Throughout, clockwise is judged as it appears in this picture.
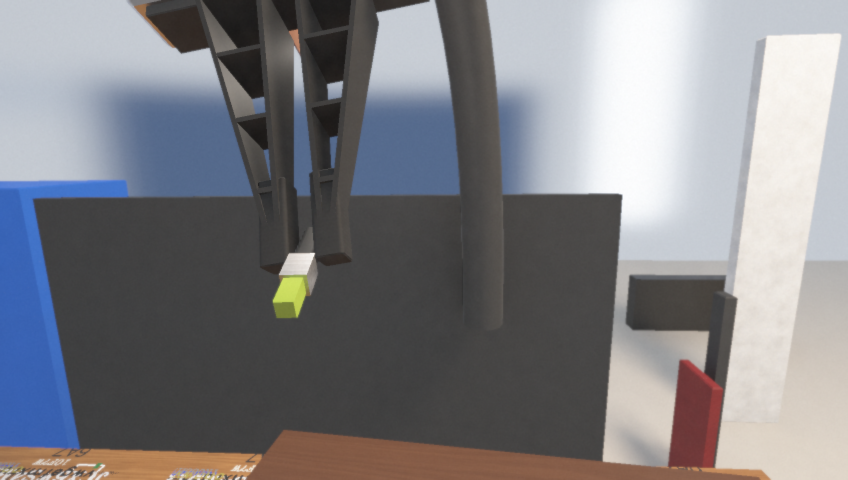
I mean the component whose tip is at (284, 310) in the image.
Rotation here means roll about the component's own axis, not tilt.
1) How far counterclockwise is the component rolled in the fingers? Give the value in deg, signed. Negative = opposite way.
-10
